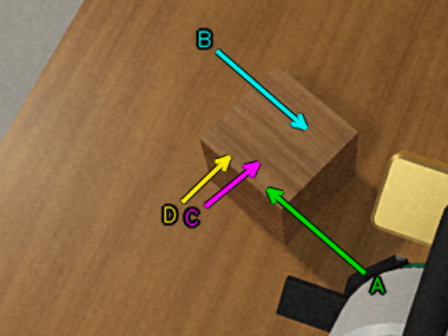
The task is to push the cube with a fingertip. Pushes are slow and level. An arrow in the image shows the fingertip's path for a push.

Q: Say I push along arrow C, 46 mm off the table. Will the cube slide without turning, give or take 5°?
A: Yes.
